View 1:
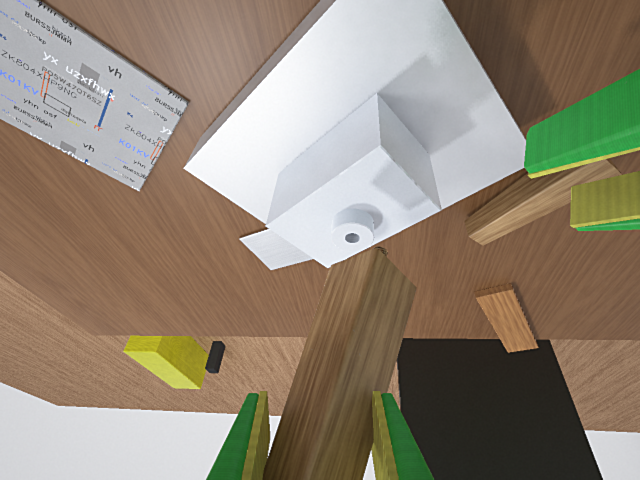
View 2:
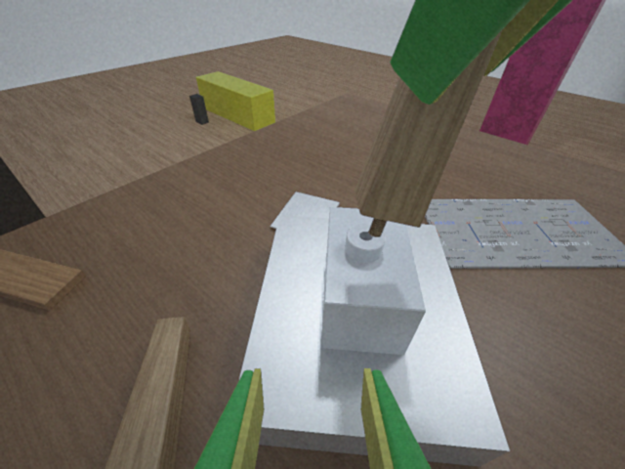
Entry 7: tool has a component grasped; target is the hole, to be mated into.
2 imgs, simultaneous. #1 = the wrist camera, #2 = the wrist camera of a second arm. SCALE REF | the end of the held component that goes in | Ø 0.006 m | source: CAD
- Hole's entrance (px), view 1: (352,238)
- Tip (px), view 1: (380,250)
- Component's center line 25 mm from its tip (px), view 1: (364,302)
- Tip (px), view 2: (374,233)
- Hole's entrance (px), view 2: (366,236)
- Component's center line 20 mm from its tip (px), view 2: (391,192)
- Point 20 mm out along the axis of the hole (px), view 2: (372,204)
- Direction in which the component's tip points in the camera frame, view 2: [-0.22, 0.82, 0.53]
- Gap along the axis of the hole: 15.7 mm
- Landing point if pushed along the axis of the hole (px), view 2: (369,258)
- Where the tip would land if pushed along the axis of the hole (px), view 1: (378,222)
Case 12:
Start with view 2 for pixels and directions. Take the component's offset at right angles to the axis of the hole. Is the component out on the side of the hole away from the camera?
No
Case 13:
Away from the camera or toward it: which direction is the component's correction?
Away from the camera.
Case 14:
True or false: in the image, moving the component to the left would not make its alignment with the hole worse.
True
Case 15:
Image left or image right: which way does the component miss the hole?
Image right
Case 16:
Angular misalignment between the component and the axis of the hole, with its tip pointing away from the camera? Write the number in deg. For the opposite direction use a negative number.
-12
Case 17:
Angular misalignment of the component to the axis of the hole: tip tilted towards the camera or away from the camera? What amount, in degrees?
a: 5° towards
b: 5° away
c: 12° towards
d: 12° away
c
